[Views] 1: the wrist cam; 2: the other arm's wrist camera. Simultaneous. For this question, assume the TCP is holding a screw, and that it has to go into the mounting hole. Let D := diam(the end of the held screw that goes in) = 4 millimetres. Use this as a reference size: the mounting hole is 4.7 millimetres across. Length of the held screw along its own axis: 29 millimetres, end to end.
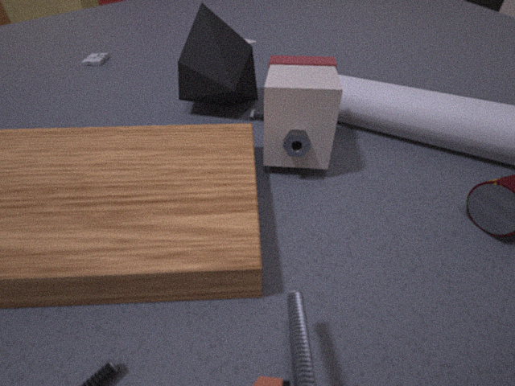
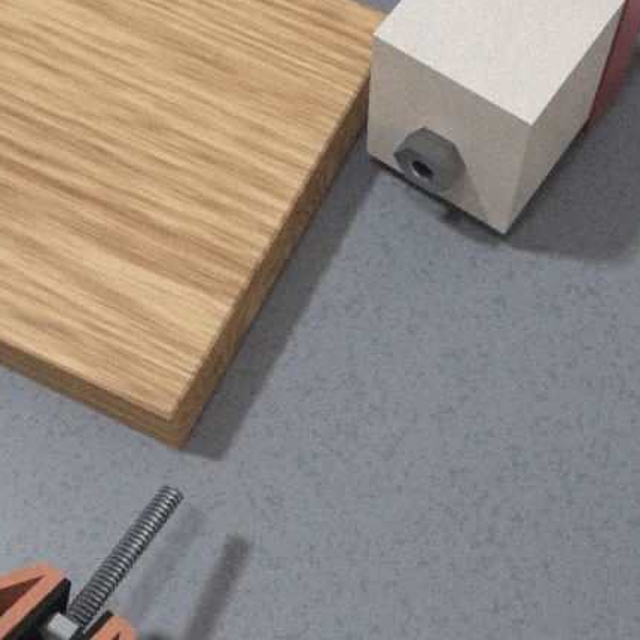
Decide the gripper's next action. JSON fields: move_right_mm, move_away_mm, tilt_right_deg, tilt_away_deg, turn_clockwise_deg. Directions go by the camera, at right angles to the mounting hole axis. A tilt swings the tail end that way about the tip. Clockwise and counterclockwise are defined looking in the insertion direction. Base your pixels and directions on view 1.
{"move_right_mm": 0.0, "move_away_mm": 0.0, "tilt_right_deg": -5, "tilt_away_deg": 15, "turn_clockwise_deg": 0}
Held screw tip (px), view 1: [294, 295]
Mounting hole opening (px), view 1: [296, 146]
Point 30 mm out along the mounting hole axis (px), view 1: [296, 190]
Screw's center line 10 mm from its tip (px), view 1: [298, 332]
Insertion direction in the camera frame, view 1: [0.11, -0.64, 0.76]
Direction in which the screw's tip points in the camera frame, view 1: [0.04, -0.42, 0.91]
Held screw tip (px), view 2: [173, 491]
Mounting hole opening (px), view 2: [421, 171]
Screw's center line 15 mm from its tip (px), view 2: [116, 566]
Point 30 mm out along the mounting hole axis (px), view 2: [323, 299]
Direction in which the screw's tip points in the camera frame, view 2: [0.49, -0.61, 0.63]
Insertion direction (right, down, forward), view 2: [0.57, -0.72, 0.40]
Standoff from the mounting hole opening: 70 mm
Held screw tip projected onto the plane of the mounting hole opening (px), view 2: [421, 171]
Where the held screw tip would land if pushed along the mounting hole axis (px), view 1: [296, 146]
